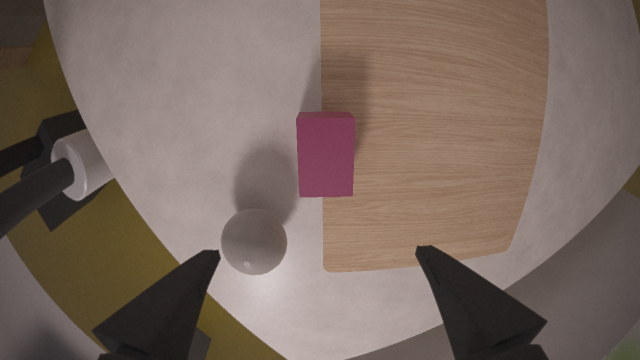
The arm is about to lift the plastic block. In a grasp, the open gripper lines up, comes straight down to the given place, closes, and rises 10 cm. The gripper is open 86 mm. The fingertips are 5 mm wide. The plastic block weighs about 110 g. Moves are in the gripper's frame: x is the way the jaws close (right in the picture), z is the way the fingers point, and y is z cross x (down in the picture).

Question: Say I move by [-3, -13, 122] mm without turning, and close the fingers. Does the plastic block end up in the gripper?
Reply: Yes

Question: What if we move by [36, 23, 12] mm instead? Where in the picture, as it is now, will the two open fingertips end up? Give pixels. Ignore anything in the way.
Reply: [304, 275] and [457, 262]

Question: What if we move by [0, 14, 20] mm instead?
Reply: [237, 251] and [398, 248]
